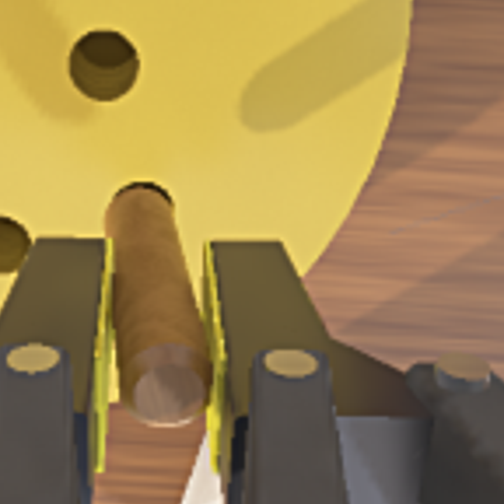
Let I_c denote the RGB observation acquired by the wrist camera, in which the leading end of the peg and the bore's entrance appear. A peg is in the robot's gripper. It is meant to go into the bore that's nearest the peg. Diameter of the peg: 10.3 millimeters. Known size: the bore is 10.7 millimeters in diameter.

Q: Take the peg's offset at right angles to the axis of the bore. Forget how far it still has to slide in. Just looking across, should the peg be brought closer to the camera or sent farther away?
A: farther away
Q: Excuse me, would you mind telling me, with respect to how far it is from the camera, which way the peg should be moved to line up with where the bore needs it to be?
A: Farther from the camera
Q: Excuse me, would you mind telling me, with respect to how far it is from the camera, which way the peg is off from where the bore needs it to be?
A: Too near the camera
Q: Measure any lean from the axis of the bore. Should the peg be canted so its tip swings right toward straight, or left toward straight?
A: Right
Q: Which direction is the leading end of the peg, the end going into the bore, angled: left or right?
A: left
